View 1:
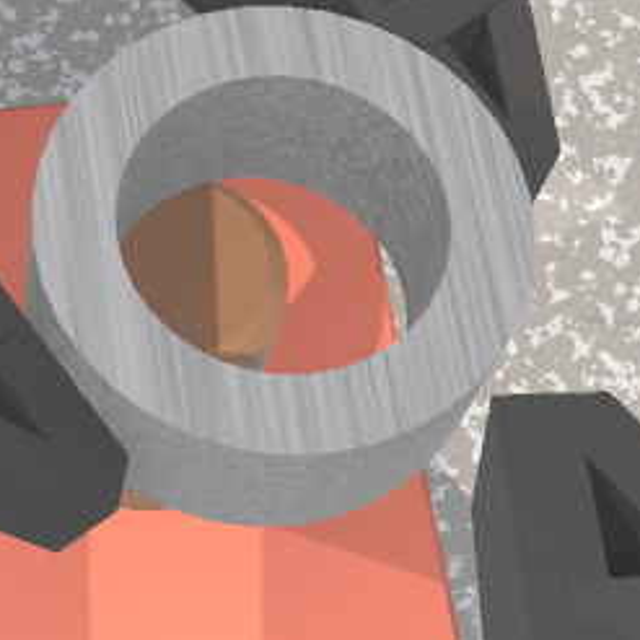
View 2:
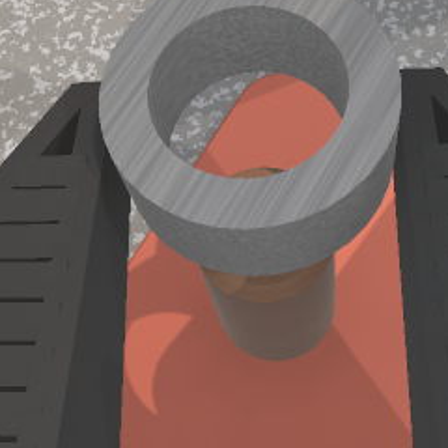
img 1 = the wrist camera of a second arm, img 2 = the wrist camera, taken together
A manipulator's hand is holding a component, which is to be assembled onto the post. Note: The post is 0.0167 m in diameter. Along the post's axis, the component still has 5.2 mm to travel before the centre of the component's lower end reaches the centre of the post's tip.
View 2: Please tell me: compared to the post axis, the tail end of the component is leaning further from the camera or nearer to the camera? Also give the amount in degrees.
0 degrees

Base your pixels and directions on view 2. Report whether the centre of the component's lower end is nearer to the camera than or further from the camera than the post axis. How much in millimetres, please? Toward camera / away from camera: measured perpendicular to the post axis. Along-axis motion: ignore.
further, 7.6 mm

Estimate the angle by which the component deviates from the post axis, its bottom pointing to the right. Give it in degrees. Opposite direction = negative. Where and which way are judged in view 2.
0

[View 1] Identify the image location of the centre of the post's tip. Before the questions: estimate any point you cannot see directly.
(173, 266)

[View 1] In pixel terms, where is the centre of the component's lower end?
(253, 312)

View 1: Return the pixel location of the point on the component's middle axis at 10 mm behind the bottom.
(274, 245)

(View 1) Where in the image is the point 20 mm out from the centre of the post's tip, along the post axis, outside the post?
(202, 122)

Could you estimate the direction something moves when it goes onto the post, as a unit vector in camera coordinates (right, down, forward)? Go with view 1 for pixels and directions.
[0.02, 0.36, 0.93]

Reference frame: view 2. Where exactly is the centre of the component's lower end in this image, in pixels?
(257, 147)

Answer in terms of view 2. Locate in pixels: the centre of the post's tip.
(262, 227)

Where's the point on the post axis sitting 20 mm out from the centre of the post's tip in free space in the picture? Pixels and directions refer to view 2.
(247, 147)

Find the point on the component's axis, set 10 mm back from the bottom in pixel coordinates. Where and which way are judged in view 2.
(249, 103)

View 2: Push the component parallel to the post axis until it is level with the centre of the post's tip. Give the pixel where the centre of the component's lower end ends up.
(260, 167)

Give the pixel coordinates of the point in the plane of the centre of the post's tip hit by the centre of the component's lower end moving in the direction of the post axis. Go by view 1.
(244, 344)
